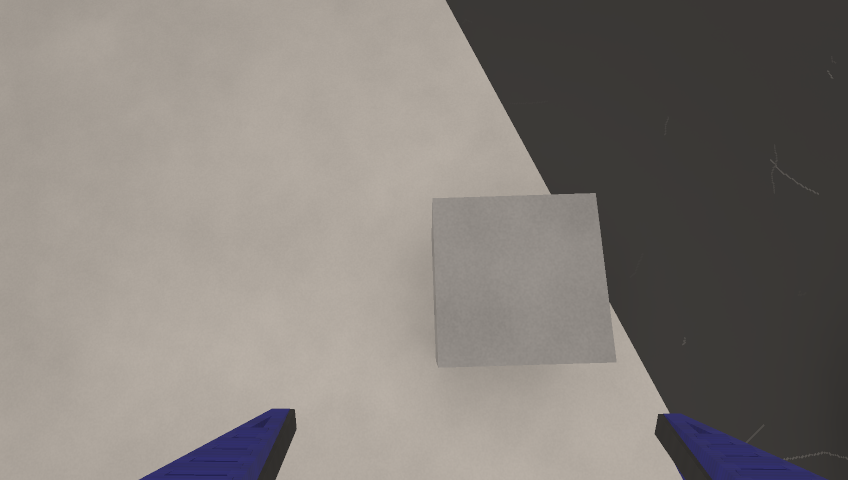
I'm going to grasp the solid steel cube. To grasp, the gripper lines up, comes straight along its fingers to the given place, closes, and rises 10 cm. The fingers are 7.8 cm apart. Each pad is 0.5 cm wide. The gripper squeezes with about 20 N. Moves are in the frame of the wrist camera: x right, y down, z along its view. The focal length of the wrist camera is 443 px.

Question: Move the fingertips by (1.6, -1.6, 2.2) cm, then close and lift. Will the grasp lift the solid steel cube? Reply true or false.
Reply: false

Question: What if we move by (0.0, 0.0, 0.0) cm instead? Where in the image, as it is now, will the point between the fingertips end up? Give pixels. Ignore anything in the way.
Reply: (474, 421)

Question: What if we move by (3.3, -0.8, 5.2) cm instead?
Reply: (554, 333)

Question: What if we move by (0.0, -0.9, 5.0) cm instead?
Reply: (457, 331)

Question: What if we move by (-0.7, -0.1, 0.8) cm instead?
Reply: (443, 404)
